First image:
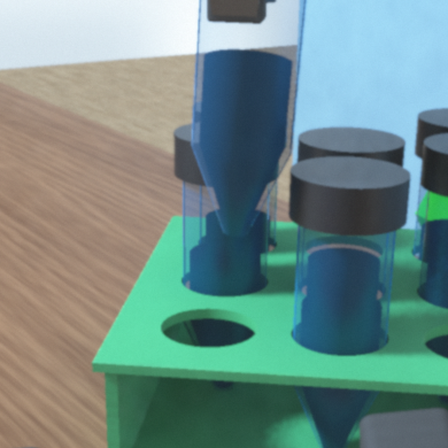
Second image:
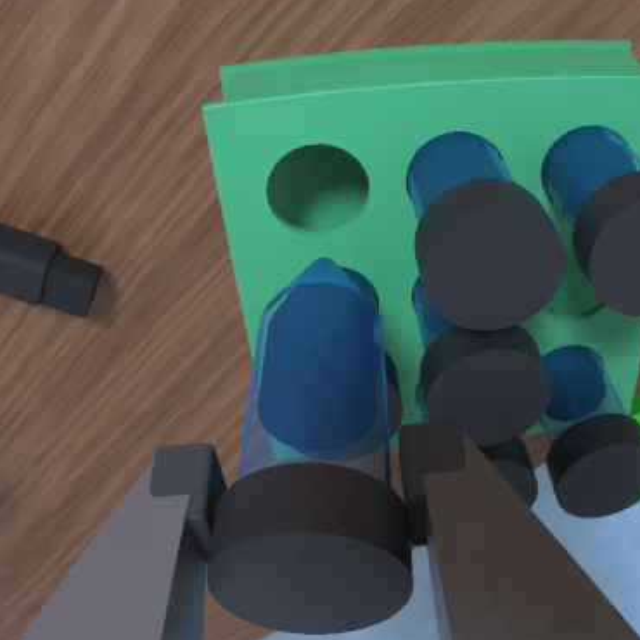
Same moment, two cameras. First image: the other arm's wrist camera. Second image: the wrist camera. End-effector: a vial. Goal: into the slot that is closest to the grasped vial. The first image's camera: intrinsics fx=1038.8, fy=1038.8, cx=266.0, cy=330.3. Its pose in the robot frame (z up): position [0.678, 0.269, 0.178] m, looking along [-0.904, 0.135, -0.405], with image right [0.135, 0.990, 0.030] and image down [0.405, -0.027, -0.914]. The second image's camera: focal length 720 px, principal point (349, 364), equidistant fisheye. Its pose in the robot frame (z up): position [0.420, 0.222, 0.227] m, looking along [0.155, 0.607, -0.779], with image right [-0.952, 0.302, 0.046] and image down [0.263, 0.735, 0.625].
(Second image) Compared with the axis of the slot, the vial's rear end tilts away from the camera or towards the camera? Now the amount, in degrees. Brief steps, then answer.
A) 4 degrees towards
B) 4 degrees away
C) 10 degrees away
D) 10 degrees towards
If it were straight, the vial would be seen about 31° from end-on
It's seen about 35° from end-on
Its rear end leans 35 - 31 = 4° away from the camera, so its tip points towards the camera
So: B
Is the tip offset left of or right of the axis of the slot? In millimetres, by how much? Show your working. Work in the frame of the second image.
Tip at (324, 268), slot at (318, 191)
Gap along the axis ≈ 25.1 mm
Pushed straight in, it lands at (322, 214)
Its miss has a component of 3.6 px right
Scale that way ≈ 4.26 px/mm
Offset = 3.6 / 4.26 = 0.8 mm
So: right, 0.8 mm
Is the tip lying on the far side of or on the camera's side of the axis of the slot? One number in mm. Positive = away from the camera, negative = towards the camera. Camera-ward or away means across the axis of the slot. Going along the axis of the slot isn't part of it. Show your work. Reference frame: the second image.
The second image: tip at (324, 268), slot at (318, 191)
The first image: tip at (235, 232), slot at (209, 327)
Let g be the gap along the axis, d the offset away from the second image's camera, and s the offset to the right in the second image
s ≈ 0.8 mm
In the second image it looks 16.0 mm out along the axis: 0.42 g + 0.91 d - 0.01 s = 16.0
In the first image it looks 22.8 mm out along the axis: 0.92 g - 0.09 d + 0.39 s = 22.8
Solving: g = 25.0 mm, d = 6.0 mm
So: 6.0
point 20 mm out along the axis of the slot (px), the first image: (209, 251)
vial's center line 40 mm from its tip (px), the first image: (247, 64)
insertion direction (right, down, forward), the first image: [-0.03, 0.91, 0.40]
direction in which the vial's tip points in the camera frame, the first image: [-0.08, 0.89, 0.45]
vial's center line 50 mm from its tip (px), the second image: (315, 453)
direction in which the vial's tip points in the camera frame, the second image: [0.00, -0.67, 0.74]
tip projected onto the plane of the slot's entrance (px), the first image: (233, 328)
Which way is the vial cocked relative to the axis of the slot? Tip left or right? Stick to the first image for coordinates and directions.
left
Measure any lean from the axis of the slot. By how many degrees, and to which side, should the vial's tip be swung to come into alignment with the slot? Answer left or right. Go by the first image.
3 degrees, right
